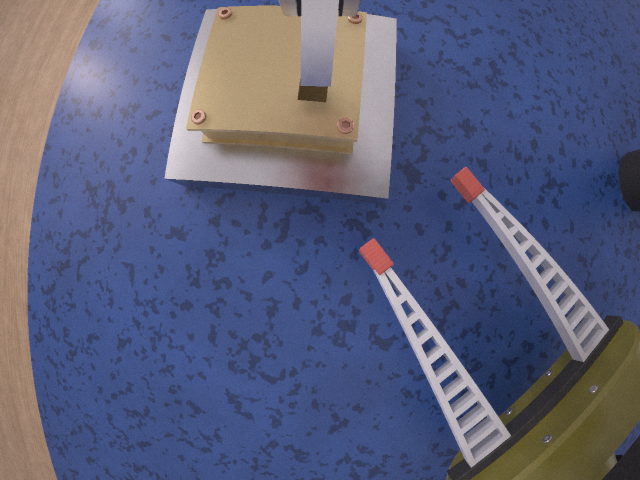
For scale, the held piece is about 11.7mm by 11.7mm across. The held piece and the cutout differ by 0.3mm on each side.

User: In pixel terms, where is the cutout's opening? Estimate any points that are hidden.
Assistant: [313, 88]
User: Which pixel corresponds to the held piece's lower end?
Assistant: [315, 77]
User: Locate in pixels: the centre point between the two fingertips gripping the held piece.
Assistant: [319, 12]
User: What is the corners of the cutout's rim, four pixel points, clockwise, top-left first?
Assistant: [300, 75], [328, 77], [326, 102], [297, 100]
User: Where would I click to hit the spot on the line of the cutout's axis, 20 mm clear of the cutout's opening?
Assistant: [312, 65]
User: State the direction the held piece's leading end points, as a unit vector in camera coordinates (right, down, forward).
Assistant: [-0.05, 0.44, 0.90]
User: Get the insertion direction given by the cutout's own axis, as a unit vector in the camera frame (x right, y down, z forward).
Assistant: [0.00, 0.00, 1.00]
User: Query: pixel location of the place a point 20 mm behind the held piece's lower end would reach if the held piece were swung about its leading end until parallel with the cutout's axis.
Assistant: [314, 50]
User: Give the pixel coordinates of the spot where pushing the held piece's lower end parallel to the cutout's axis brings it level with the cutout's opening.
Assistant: [315, 90]
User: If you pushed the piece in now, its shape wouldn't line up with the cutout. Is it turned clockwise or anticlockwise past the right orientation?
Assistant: It's turned anticlockwise past it.
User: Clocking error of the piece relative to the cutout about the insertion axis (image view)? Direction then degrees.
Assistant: CCW 6 deg
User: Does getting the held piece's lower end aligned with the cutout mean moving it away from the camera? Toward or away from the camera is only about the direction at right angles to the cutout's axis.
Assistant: Yes
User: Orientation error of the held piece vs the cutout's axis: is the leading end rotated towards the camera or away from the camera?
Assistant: Towards
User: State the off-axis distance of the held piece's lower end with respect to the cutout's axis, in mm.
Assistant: 1.4
